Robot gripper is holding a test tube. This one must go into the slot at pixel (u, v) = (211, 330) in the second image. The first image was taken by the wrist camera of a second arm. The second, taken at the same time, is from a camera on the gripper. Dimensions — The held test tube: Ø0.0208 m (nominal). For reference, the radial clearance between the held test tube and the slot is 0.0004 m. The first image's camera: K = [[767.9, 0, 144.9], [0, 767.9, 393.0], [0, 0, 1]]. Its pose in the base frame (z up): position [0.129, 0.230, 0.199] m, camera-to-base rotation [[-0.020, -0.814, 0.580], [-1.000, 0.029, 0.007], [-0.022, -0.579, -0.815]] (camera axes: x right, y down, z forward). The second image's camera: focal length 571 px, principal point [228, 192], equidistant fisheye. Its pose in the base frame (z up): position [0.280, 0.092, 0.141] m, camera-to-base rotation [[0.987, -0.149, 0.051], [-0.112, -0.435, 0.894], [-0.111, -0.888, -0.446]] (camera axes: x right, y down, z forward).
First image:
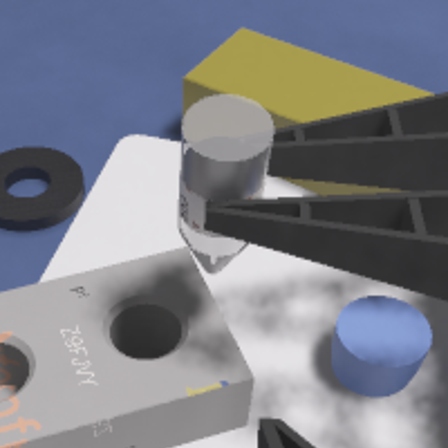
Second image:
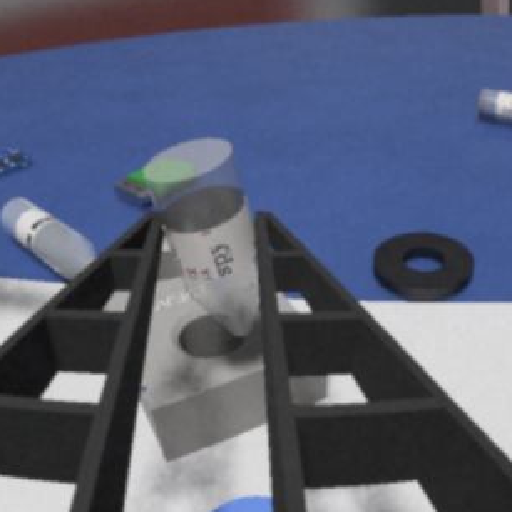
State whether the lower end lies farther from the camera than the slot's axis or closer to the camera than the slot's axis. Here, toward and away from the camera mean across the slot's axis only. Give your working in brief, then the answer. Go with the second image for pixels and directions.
The second image: lower end at [242, 329], slot at [211, 330]
The first image: lower end at [212, 267], slot at [145, 326]
Let g be the gap along the axis, d the offset away from the second image's camera, and s the offset to the right in the second image
s ≈ 9.0 mm
In the second image it looks -1.2 mm out along the axis: 0.77 g + 0.64 d - 0.02 s = -1.2
In the first image it looks 19.8 mm across the axis (right is positive): -1.0 d + 0.02 s = 19.8
Solving: g = 15.0 mm, d = -19.6 mm
Answer: closer

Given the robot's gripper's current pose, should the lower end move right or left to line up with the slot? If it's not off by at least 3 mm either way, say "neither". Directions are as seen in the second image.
left

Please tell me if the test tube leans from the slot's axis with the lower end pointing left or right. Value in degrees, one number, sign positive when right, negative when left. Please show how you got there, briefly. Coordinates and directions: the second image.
Lower end at [242, 329]
50 mm back along its center line: [189, 168]
If it were straight, that would be at [220, 160]
The difference has a component of 31.4 px left
At about 4.41 px/mm, that's 31.4 / 4.41 = 7.1 mm
Its tail end leans asin(7.1 / 50) = 8° that way, so its lower end points right
Answer: 8
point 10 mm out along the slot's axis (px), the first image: [144, 304]
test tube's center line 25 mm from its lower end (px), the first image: [219, 208]
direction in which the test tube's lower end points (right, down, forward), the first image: [0.01, 0.46, 0.89]
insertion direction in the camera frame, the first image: [0.02, 0.58, 0.81]
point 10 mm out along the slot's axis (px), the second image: [207, 305]
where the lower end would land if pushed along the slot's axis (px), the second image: [247, 368]
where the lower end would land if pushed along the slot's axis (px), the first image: [210, 302]

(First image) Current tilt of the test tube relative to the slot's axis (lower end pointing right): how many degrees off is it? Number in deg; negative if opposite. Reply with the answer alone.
-1
